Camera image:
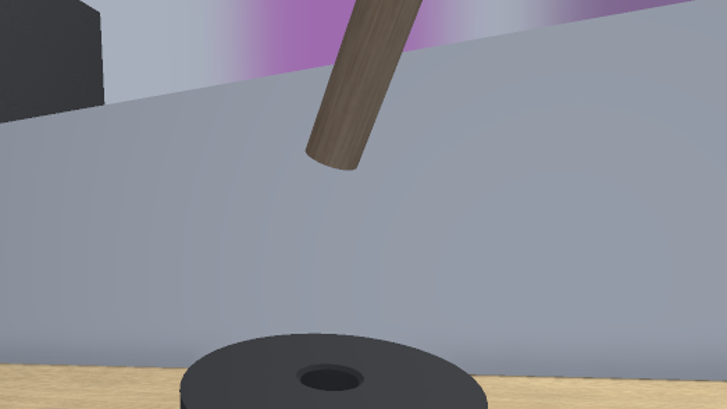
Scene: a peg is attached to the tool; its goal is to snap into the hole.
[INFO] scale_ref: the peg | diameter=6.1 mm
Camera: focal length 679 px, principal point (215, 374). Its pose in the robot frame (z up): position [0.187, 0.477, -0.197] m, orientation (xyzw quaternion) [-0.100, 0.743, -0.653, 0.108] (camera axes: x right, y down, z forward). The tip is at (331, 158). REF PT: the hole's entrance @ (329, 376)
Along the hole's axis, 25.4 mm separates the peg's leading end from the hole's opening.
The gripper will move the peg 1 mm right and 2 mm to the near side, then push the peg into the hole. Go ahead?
No. Tilt the peg's back end 17.1 degrees left and 11.6 degrees to the far side, pivoting on its tip. Then make that move, and guide it straight in.

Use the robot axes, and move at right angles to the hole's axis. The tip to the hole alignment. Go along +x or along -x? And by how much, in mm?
-x, 2 mm

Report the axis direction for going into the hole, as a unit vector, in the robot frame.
[0.10, -0.27, -0.96]

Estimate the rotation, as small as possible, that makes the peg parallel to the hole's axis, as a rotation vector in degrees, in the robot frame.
[9, 18, -4]

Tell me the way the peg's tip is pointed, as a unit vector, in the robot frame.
[0.40, -0.39, -0.82]
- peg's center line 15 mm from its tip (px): (384, 11)
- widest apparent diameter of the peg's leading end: 55 px
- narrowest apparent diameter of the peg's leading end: 17 px
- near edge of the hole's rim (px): (329, 389)
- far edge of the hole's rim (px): (330, 365)
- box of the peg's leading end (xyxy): [305, 146, 357, 170]
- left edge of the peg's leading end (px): (305, 150)
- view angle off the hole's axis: 66.6 degrees
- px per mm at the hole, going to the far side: 3.2
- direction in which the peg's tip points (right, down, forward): [-0.25, 0.77, 0.59]
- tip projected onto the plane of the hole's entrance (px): (319, 369)
